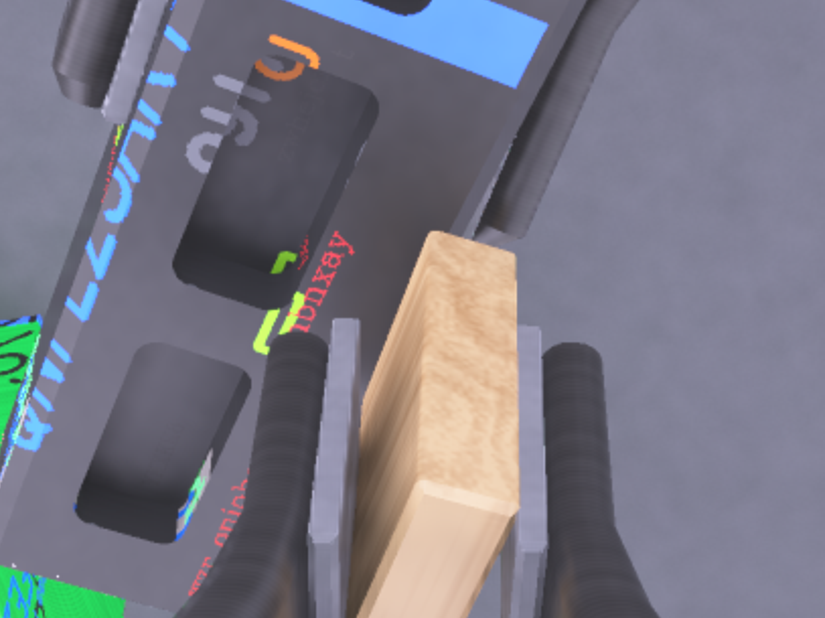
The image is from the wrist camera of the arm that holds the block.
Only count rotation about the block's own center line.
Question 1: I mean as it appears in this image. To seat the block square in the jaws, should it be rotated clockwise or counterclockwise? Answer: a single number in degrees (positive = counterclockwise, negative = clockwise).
17
